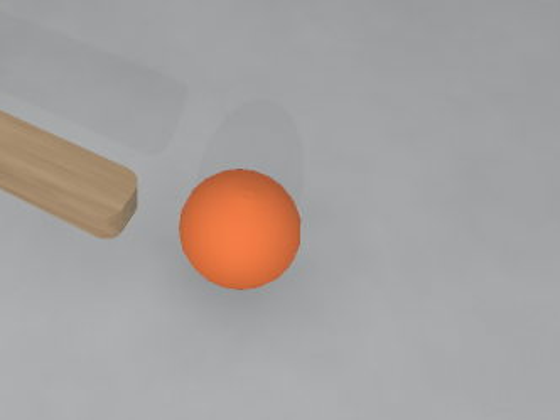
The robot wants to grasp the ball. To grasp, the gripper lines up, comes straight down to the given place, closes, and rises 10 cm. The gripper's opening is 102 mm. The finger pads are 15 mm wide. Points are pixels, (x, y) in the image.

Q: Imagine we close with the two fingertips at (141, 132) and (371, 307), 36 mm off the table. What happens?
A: It slips out of the fingers as they lift.
